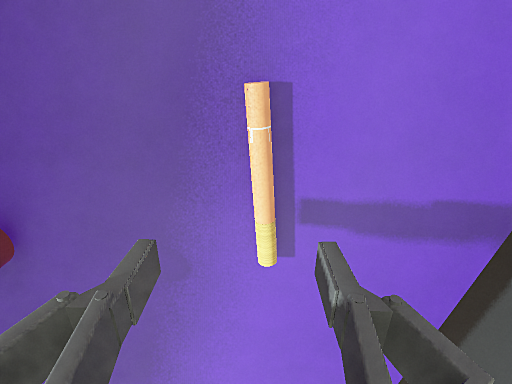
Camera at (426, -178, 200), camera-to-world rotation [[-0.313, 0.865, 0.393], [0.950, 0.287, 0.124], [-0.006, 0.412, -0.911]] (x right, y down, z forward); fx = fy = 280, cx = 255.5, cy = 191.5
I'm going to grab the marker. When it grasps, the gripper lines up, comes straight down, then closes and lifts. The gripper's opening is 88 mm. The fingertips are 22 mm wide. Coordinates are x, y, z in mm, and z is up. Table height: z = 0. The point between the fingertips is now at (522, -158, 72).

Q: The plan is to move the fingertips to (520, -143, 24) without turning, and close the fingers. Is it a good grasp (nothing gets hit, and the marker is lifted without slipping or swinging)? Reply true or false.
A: false
